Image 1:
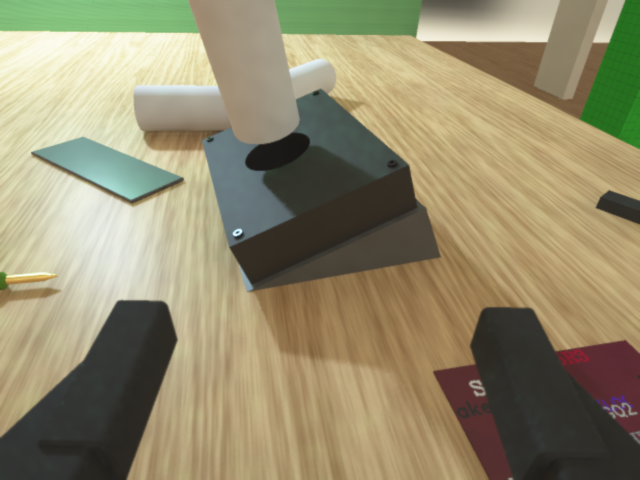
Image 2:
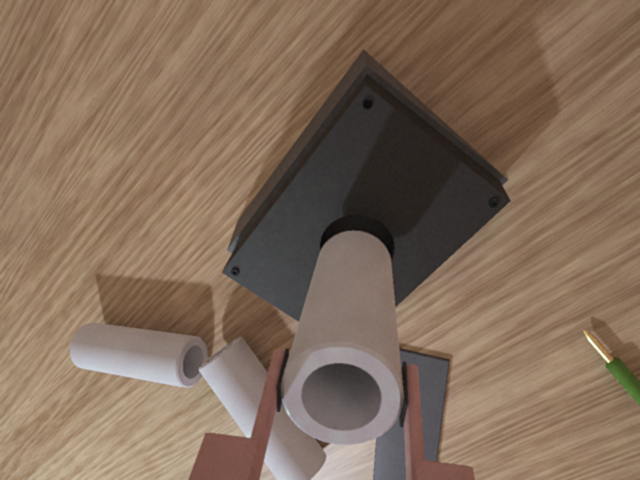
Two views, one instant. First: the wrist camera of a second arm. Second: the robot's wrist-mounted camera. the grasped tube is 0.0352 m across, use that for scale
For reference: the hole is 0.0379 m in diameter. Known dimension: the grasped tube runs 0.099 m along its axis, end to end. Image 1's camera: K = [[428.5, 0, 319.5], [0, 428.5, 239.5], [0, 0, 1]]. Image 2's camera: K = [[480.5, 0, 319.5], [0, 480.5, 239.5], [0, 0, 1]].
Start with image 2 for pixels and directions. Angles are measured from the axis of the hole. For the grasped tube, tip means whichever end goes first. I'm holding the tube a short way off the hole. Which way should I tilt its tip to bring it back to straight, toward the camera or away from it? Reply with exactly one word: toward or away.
toward
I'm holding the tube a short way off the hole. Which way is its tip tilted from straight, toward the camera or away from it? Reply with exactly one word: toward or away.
away
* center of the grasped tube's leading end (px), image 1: (266, 124)
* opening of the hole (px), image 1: (277, 150)
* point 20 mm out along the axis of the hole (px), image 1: (263, 117)
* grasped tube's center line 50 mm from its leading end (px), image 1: (239, 25)
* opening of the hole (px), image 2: (357, 248)
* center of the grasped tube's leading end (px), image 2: (354, 265)
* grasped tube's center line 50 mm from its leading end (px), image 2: (349, 315)
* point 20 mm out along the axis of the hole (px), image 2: (355, 269)
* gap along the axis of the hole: 16 mm
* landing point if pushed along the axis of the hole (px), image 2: (355, 248)
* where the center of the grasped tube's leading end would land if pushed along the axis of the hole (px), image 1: (277, 150)
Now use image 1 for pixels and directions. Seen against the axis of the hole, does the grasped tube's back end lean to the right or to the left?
right
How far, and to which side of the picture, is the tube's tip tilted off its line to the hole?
6° to the left
